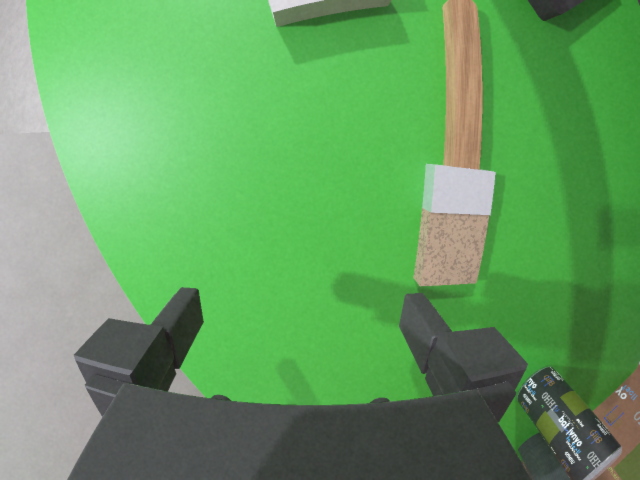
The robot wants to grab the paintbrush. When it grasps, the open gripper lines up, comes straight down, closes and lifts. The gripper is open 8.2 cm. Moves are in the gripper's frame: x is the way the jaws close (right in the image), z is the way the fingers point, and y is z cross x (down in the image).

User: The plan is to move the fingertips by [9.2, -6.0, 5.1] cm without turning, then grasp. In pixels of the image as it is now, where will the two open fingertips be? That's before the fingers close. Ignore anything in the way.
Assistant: [402, 158] and [519, 174]

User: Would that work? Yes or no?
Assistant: Yes

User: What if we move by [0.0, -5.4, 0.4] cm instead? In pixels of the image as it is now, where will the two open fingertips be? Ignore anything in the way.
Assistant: [194, 170] and [416, 177]

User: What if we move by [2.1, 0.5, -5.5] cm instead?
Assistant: [223, 432] and [507, 409]

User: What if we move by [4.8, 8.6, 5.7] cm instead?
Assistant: [310, 370] and [419, 365]

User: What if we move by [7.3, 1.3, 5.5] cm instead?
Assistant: [356, 281] and [474, 280]

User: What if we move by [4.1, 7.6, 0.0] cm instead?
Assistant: [301, 425] and [441, 413]

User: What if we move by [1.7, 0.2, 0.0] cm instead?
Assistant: [242, 313] and [437, 313]

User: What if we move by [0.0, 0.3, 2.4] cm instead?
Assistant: [217, 285] and [386, 289]
